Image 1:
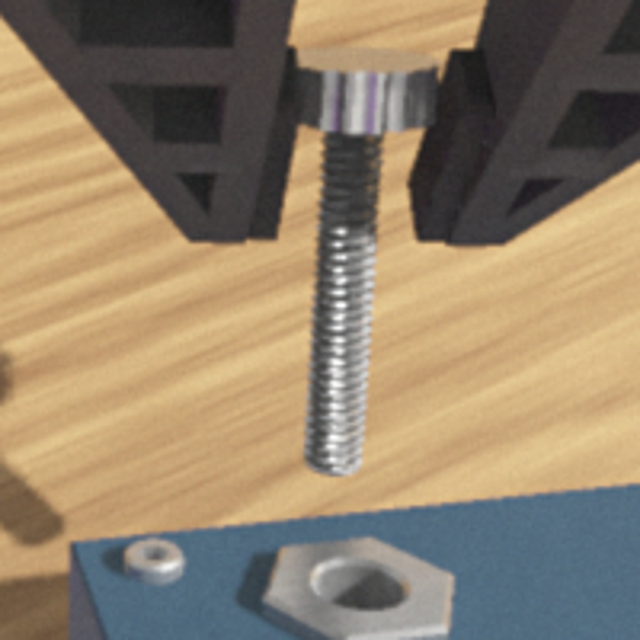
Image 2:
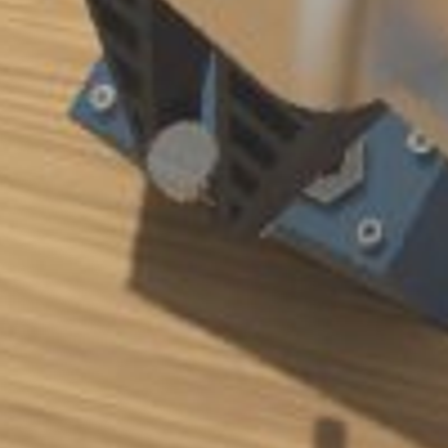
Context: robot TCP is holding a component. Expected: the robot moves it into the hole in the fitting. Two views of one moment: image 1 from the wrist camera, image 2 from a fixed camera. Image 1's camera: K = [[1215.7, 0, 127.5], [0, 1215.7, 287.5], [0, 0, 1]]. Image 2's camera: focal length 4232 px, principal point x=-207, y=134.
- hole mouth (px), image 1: x=360, y=583
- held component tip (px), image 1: x=331, y=463
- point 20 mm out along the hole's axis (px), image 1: x=382, y=320
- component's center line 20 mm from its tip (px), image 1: x=346, y=232
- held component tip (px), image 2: x=259, y=224
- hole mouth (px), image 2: x=326, y=159
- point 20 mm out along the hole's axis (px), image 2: x=277, y=120
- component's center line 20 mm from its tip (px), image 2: x=213, y=184
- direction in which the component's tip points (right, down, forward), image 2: [0.46, 0.33, 0.82]
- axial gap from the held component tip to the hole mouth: 2.1 mm
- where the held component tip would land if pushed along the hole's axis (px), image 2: x=264, y=227
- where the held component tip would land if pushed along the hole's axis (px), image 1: x=330, y=485
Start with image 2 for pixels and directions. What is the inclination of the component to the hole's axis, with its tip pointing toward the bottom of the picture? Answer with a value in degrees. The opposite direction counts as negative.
1
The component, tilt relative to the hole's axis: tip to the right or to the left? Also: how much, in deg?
2° left
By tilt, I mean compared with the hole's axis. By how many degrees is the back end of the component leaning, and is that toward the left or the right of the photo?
2°, toward the right.
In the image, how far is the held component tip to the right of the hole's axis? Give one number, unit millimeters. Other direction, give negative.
-11.3
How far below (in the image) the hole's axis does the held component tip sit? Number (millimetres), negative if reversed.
10.0
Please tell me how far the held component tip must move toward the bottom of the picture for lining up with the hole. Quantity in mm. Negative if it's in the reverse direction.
-10.0
